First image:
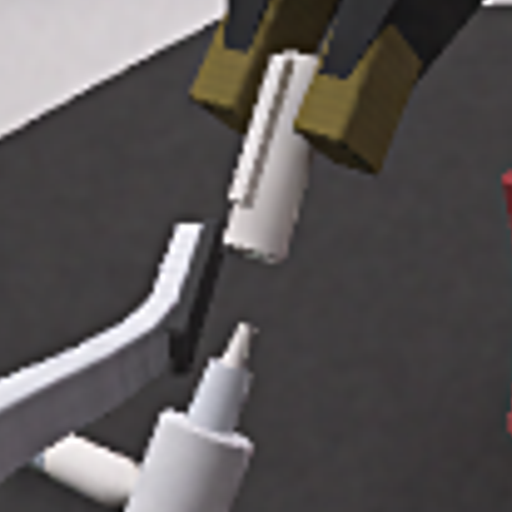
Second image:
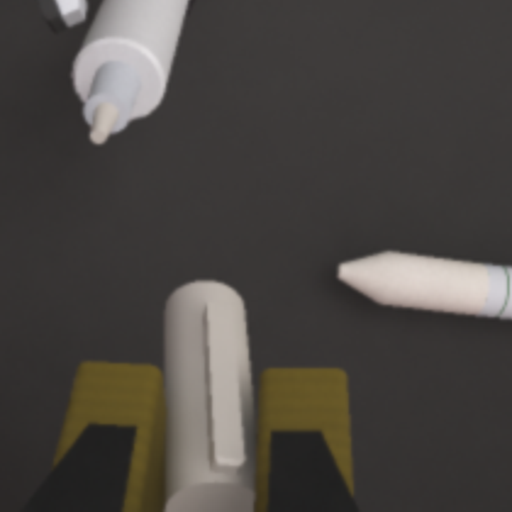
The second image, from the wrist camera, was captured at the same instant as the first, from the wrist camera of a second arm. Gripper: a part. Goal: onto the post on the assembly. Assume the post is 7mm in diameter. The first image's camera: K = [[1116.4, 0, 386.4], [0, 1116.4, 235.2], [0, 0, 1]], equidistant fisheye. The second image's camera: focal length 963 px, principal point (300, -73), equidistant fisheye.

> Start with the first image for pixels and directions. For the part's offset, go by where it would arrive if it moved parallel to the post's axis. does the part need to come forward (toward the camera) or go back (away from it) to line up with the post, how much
forward, 24 mm
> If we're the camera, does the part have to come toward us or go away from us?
toward us
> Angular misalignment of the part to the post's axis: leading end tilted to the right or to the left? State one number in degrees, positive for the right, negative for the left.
5
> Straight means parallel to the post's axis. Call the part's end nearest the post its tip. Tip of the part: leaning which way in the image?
Right
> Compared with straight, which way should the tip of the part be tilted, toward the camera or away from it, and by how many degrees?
Away from the camera, 3°
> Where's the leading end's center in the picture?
(252, 254)
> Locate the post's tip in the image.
(248, 325)
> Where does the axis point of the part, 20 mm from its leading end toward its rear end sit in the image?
(286, 139)
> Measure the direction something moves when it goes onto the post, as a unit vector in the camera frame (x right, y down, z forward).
[-0.36, 0.93, -0.11]
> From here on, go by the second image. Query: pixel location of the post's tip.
(98, 136)
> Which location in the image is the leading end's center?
(204, 309)
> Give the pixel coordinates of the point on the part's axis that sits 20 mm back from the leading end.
(209, 420)
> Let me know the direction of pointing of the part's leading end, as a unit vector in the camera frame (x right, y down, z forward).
[-0.11, -0.32, 0.94]
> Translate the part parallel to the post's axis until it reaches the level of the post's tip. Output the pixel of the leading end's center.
(210, 258)
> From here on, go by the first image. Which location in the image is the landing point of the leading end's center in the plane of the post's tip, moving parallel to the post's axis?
(228, 316)
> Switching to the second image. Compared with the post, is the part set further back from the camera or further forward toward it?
Further back
